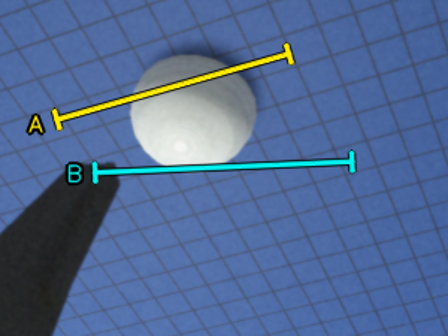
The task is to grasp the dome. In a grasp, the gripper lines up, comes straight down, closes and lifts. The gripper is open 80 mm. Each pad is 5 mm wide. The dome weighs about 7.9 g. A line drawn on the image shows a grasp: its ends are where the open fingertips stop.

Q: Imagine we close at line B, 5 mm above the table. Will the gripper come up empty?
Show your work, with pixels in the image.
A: Open fingertips: (95, 172) and (352, 161)
Way in: clear.
The fingers overlap it by 4 mm from their tips.
They only catch its edge, so the first finger pushes it aside.
Answer: Yes
